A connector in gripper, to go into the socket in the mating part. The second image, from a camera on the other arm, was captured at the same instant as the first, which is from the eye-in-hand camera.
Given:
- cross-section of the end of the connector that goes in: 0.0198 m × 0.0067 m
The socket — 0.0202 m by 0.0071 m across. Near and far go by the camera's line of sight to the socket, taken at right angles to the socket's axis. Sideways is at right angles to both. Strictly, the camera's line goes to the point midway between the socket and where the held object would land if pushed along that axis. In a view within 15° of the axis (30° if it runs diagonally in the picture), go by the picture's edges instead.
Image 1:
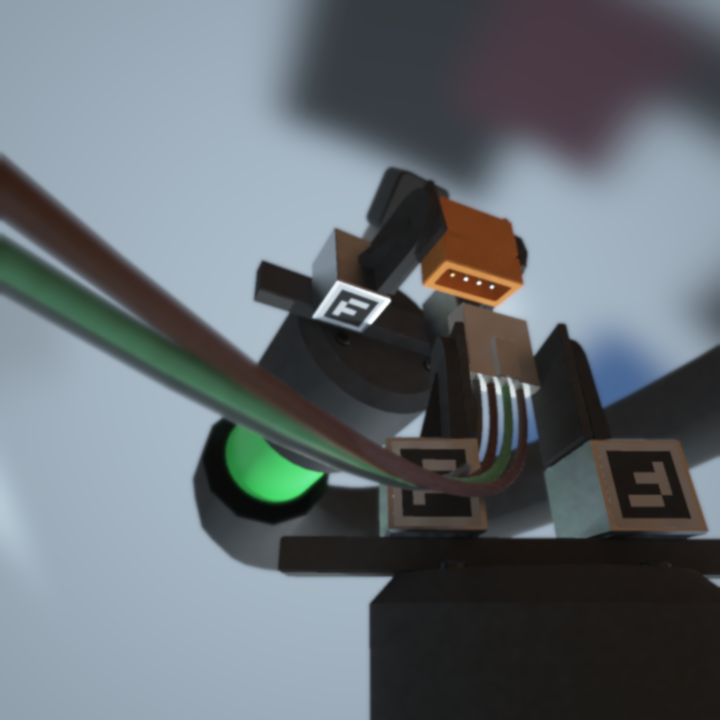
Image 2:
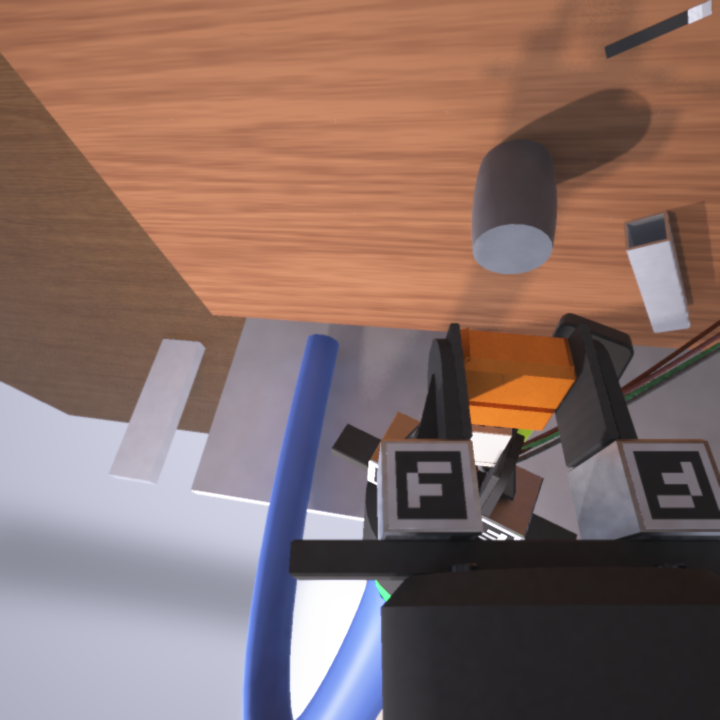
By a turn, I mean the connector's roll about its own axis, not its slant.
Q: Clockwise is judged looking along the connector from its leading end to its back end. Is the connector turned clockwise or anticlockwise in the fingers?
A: anticlockwise
